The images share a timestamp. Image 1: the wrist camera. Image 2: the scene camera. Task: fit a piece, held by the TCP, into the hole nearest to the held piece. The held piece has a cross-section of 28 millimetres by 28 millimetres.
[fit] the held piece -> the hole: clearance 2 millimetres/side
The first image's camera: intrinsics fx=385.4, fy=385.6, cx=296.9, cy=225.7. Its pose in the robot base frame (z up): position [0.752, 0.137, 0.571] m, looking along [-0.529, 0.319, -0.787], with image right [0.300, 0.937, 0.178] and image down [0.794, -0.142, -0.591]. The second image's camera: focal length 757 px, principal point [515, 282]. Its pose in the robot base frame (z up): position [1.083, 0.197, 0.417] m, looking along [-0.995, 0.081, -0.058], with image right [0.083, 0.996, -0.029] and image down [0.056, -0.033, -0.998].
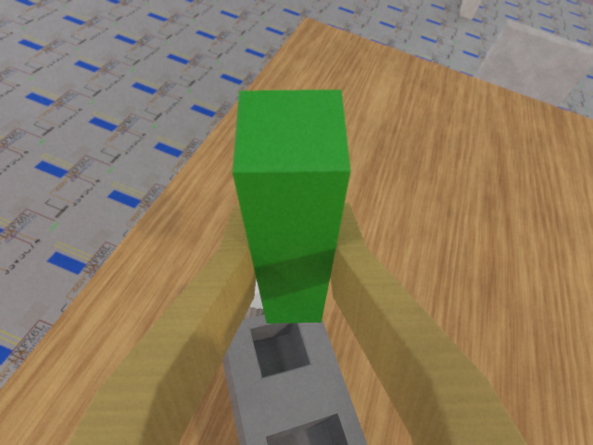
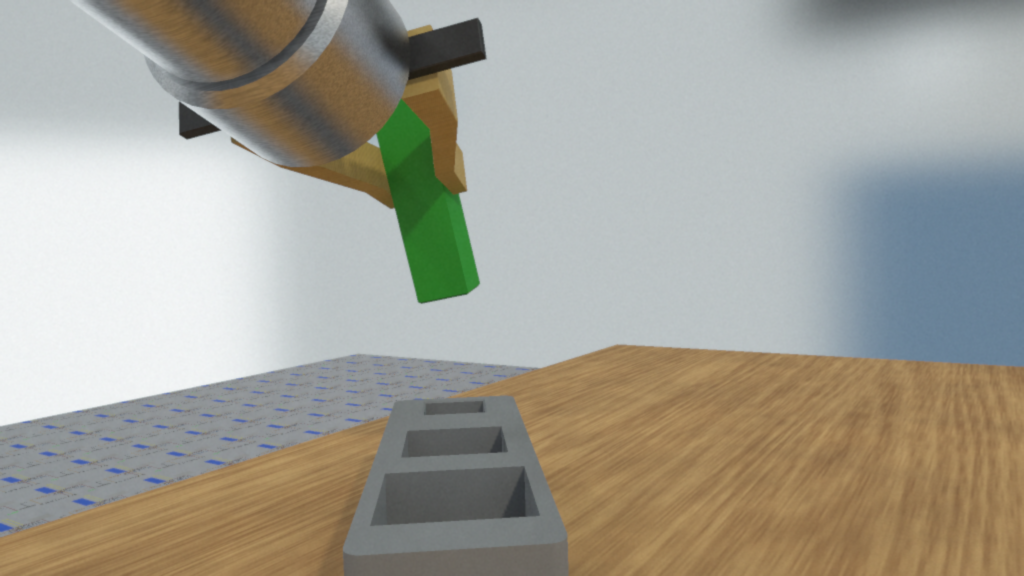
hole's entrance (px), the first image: [280, 345]
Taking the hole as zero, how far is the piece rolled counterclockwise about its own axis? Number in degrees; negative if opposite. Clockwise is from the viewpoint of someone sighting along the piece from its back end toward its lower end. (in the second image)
-16
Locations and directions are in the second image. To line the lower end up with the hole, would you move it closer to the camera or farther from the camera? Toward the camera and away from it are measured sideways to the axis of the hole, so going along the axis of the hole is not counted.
closer
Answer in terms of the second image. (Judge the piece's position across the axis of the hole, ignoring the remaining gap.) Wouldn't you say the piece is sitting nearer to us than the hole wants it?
No
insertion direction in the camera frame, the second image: [0.03, 1.00, 0.06]
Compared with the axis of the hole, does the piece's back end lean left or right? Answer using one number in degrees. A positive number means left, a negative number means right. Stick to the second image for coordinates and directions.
12
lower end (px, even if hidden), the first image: [293, 297]
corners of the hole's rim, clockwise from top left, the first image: [250, 328], [295, 317], [310, 363], [262, 377]
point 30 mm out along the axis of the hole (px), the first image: [287, 327]
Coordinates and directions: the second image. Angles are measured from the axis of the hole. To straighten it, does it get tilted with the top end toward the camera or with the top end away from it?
Top away
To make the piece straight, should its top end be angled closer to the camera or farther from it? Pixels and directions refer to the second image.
It should be angled farther from the camera.
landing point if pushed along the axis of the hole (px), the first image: [277, 338]
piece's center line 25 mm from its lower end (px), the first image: [293, 279]
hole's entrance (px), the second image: [454, 406]
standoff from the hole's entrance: 60.0 mm
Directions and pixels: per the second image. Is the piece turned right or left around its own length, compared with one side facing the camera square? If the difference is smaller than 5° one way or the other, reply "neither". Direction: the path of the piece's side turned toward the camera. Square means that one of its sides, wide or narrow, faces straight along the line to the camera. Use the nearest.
left
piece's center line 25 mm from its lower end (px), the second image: [439, 249]
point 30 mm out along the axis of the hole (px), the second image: [452, 351]
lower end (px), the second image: [450, 294]
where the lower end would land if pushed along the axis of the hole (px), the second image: [454, 404]
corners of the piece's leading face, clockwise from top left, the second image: [421, 303], [435, 294], [478, 286], [467, 294]
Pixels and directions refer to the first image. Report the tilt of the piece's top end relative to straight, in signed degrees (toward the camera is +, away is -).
+10°
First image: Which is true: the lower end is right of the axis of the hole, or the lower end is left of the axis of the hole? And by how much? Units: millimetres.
3.0 mm left
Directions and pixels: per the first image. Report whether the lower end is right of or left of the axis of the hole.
left
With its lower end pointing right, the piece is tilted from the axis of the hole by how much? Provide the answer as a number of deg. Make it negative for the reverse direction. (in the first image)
7
